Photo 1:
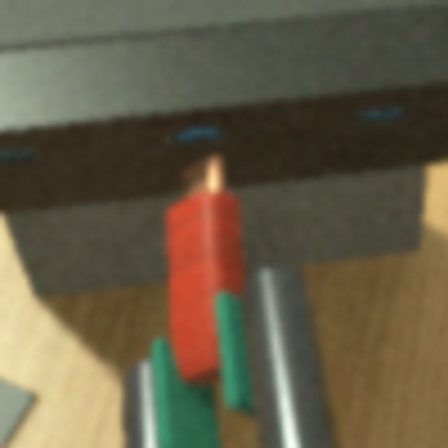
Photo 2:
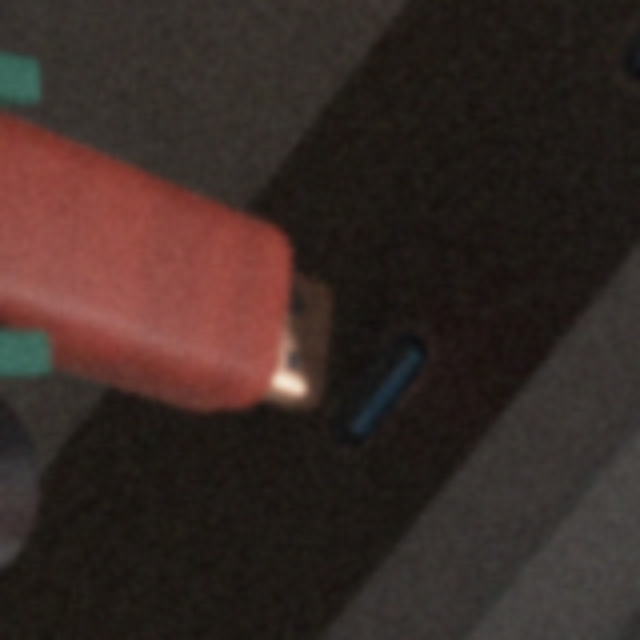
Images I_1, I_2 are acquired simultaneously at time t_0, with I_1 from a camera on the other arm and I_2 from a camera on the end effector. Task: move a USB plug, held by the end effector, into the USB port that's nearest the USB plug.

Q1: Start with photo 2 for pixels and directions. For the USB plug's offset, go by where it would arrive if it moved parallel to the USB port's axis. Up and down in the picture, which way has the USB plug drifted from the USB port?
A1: Up

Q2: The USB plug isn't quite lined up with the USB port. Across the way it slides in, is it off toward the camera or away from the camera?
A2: away

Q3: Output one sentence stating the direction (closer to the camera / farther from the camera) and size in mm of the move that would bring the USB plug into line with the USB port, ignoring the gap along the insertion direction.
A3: Move it 3.3 mm closer to the camera.

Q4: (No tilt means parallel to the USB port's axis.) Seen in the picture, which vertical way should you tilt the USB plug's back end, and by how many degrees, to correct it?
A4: Down, 6°

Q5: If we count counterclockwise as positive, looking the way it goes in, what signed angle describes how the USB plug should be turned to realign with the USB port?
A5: -43°

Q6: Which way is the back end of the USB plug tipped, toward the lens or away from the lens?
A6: Away from the lens

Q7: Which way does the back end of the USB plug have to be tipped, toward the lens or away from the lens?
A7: Toward the lens
